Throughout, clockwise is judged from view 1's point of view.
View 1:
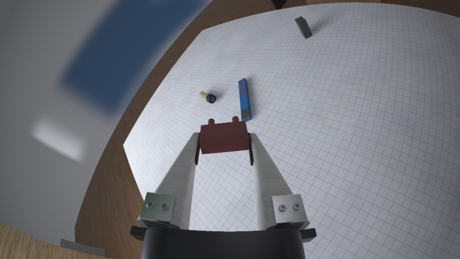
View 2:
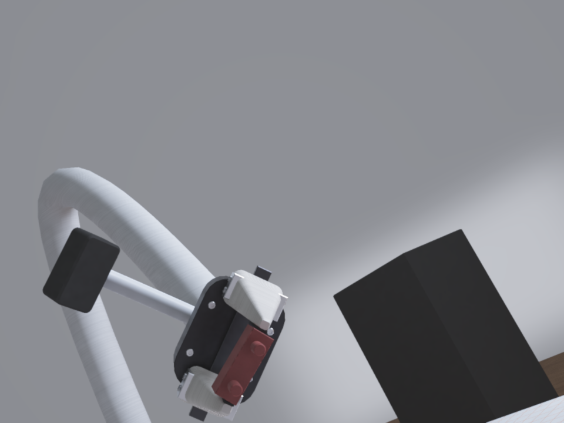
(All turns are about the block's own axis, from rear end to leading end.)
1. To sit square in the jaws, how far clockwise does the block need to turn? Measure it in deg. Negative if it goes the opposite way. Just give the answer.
6

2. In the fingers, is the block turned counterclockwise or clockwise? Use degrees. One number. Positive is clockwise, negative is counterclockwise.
-6
